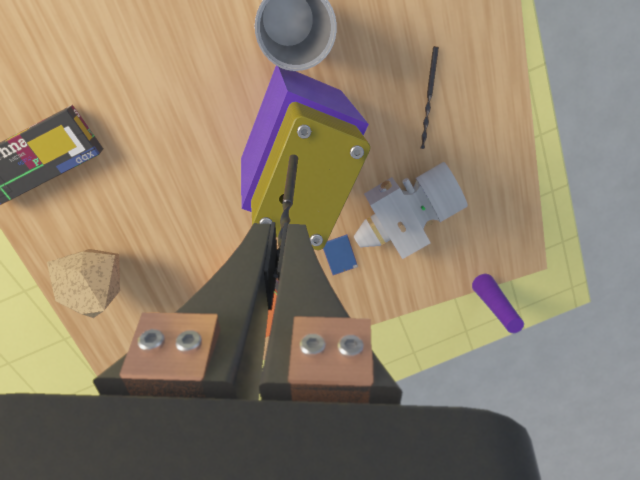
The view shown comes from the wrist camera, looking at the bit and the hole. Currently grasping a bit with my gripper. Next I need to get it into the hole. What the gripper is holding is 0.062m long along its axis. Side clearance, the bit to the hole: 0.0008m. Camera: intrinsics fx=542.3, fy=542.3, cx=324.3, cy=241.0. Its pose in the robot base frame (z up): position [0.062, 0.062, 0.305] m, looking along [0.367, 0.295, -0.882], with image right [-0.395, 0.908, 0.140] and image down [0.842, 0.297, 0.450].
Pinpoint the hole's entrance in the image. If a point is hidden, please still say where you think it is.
(284, 199)

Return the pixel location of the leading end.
(293, 157)

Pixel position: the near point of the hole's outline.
(283, 193)

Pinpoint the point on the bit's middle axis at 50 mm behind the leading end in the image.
(281, 248)

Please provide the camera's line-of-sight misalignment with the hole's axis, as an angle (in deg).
22.8°

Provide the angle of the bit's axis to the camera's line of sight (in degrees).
35.2°

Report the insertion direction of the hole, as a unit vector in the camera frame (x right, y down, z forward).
[-0.14, -0.45, 0.88]

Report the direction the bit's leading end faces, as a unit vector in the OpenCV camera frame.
[0.04, -0.69, 0.72]

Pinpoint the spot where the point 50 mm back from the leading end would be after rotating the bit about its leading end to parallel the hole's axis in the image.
(308, 209)

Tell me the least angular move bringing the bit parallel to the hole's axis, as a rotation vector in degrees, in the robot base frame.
[-2, -19, 0]

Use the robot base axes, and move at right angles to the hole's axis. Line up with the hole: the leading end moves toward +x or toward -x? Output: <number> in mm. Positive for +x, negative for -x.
24.8

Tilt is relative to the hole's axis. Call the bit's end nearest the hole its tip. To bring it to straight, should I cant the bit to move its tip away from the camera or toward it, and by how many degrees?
Tip away from the camera, 14.8°

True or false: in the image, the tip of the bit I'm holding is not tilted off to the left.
True

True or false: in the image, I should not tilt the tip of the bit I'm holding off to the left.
False

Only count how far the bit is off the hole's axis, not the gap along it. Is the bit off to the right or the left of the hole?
It's off to the right.

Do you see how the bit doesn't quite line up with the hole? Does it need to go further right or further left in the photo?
It needs to go further left.

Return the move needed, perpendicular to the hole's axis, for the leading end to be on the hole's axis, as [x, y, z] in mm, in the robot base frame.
[24.8, 7.8, 0.0]

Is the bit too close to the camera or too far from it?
Too close

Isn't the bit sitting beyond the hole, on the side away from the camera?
No

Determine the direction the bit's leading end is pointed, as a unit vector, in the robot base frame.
[-0.33, 0.04, -0.94]
